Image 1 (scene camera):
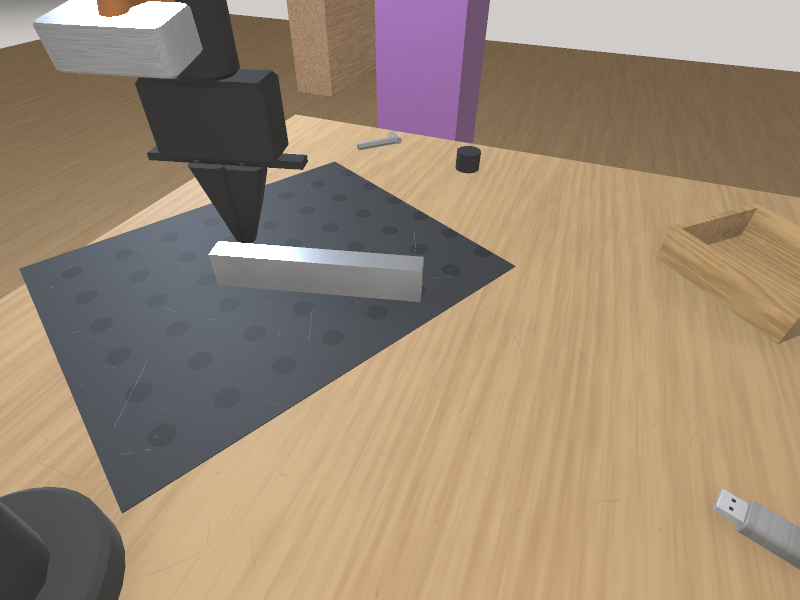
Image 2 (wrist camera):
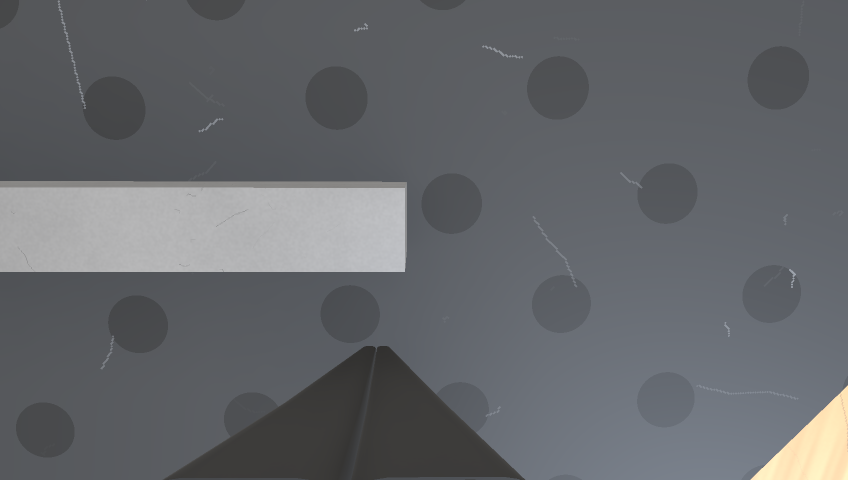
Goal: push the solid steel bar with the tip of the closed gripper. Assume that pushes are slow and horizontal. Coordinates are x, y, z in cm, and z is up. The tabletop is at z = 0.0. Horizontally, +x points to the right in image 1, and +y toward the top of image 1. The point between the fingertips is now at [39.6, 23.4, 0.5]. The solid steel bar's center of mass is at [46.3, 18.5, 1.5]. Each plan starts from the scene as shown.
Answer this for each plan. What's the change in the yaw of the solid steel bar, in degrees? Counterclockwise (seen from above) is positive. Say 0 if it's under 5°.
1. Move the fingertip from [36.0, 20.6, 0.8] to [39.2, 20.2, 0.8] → 0
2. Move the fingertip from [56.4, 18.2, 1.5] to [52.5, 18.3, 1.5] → 0
